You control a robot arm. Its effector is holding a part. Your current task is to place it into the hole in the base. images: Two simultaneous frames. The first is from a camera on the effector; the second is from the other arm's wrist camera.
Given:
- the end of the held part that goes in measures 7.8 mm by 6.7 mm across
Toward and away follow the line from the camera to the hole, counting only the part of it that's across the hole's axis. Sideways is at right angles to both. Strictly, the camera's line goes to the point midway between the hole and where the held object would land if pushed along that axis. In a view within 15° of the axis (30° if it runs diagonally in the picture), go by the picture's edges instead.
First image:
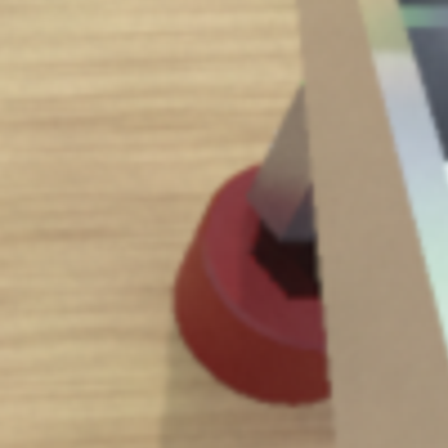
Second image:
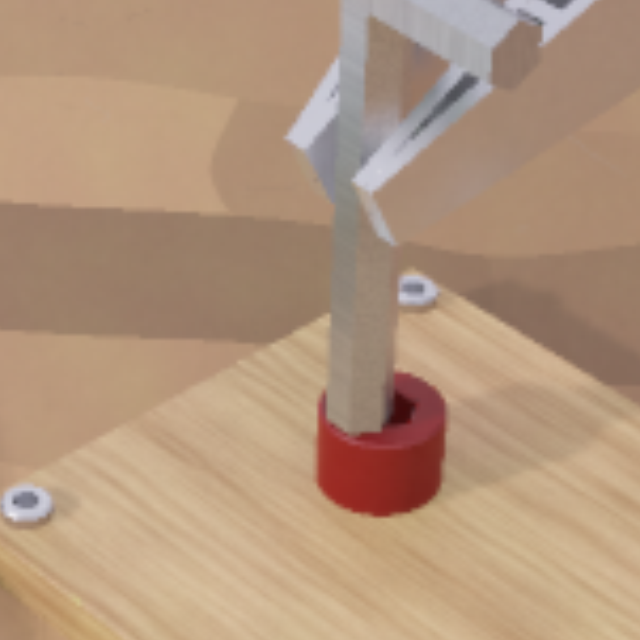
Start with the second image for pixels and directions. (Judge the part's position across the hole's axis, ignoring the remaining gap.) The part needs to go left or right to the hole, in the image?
Right

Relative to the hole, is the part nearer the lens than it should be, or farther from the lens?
Nearer

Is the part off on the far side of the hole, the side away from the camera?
No

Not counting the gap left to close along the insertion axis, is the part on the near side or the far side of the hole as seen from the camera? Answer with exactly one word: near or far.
near
